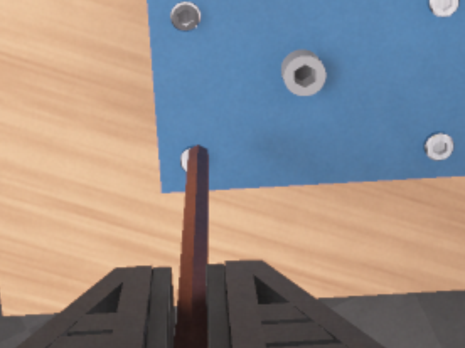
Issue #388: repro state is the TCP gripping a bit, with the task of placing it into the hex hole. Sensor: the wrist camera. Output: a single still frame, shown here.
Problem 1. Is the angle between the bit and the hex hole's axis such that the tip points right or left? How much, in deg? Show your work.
Tip at (198, 154)
30 mm back along its center line: (194, 268)
If it were straight, that would be at (201, 268)
The difference has a component of 7.4 px left
At about 10.21 px/mm, that's 7.4 / 10.21 = 0.7 mm
Its tail end leans asin(0.7 / 30) = 1° that way, so its tip points right
So: right, 1°
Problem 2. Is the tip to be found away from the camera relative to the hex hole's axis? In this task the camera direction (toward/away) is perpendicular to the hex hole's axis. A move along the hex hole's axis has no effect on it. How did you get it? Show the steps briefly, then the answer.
Tip at (198, 154), hex hole at (304, 76)
Gap along the axis ≈ 10.8 mm
Pushed straight in, it lands at (197, 127)
Its miss has a component of 24.7 px away from the camera
Scale that way ≈ 6.49 px/mm
Offset = 24.7 / 6.49 = 3.8 mm
So: yes
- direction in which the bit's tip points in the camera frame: [0.01, -0.28, 0.96]
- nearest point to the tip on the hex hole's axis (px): (316, 98)
